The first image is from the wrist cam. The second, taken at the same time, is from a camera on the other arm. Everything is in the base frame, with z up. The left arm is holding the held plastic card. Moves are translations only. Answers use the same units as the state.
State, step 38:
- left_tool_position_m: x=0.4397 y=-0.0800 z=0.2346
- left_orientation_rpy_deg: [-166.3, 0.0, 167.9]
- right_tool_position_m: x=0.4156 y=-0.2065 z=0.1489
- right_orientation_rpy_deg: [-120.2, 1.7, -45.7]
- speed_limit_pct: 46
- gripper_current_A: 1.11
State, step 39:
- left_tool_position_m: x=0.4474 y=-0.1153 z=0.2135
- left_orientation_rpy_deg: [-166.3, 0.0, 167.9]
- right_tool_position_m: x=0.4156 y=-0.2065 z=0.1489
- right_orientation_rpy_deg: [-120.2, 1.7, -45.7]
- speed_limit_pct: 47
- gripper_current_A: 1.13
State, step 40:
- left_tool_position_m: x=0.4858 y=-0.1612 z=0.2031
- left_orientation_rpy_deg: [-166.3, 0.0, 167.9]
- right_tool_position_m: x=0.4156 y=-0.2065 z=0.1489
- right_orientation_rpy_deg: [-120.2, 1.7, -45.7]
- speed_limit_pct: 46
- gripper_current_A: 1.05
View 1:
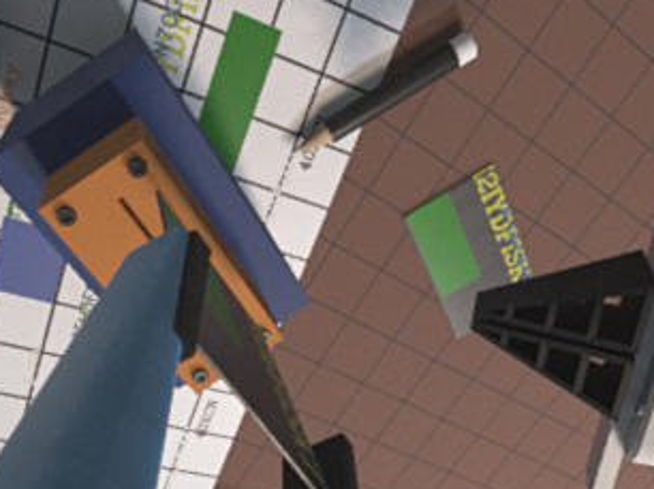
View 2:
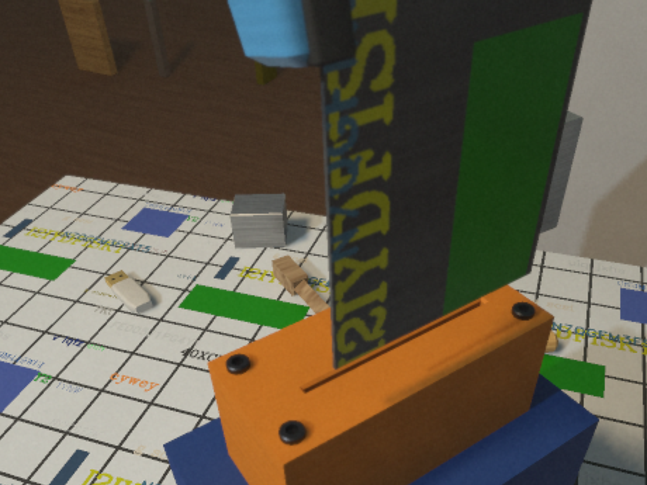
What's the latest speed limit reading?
46%

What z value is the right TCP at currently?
0.1489

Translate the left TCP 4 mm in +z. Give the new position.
x=0.4858 y=-0.1612 z=0.2071
